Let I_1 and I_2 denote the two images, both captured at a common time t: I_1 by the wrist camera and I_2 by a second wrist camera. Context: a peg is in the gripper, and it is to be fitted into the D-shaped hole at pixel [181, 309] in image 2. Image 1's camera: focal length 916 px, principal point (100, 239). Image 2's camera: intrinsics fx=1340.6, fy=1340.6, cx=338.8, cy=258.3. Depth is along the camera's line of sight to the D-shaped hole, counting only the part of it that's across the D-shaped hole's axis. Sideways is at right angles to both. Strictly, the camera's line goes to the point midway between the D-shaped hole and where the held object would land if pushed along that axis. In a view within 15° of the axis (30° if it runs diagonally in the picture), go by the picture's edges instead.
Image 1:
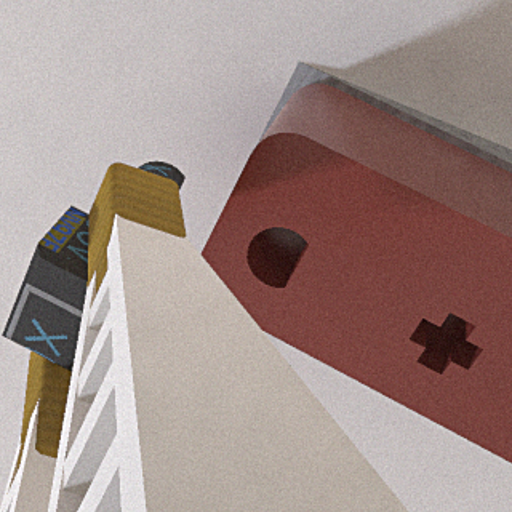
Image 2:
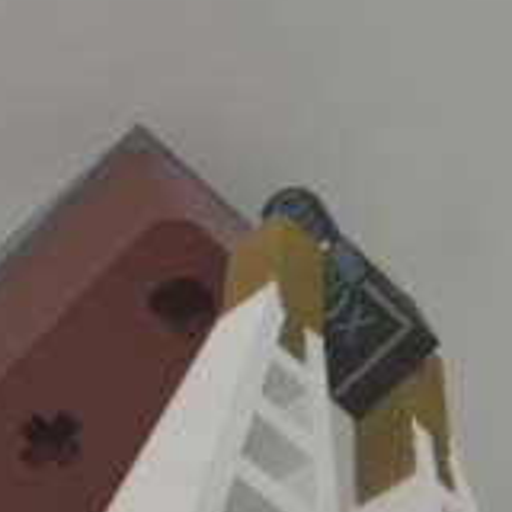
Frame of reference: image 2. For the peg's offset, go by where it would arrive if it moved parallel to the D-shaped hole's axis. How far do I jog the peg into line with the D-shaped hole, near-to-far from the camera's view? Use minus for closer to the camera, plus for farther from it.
+5 mm
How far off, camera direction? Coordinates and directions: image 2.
5 mm too close to the camera.
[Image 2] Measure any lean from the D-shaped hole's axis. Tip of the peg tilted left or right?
Right
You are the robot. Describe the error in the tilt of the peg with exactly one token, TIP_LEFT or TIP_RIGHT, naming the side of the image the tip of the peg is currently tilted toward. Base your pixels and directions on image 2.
TIP_RIGHT
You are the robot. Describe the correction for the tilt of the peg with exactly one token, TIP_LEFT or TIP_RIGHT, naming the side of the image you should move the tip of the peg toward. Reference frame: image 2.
TIP_LEFT
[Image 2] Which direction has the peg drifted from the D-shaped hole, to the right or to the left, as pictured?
It has drifted to the right.
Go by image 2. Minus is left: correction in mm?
-21 mm
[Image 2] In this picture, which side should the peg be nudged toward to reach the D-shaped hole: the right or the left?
It should be nudged toward the left.
